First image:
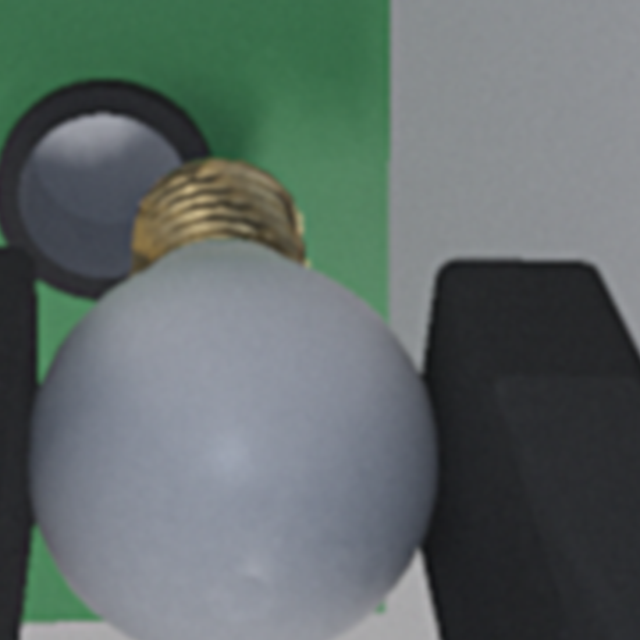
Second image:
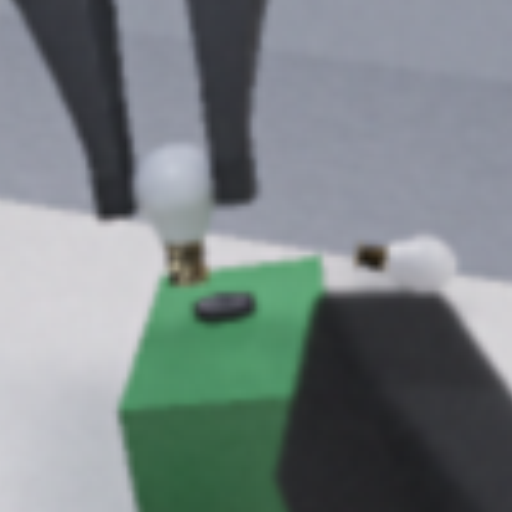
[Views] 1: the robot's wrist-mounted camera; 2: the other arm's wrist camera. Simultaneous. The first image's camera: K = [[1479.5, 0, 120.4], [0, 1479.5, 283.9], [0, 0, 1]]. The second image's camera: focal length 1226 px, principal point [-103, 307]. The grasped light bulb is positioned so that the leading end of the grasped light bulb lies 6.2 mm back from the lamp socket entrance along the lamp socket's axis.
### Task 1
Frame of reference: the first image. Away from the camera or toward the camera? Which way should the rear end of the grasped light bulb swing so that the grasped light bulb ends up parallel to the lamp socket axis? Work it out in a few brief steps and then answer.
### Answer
Leading end at [216, 229]
30 mm back along its center line: [233, 504]
If it were straight, that would be at [232, 431]
The difference has a component of 75.5 px away from the camera
At about 16.69 px/mm, that's 75.5 / 16.69 = 4.5 mm
Its rear end leans asin(4.5 / 30) = 9° that way, so its leading end points toward the camera
Answer: toward
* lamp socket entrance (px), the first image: [104, 198]
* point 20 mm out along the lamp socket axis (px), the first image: [90, 305]
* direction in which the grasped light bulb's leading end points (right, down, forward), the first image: [0.02, -0.52, 0.85]
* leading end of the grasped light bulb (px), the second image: [189, 283]
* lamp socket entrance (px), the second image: [223, 302]
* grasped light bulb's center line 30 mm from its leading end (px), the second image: [173, 172]
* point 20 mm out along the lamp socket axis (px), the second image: [212, 231]
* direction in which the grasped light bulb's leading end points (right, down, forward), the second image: [0.18, 0.97, 0.15]
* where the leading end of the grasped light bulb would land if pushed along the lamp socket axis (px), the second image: [193, 304]
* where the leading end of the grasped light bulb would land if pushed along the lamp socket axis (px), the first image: [213, 200]
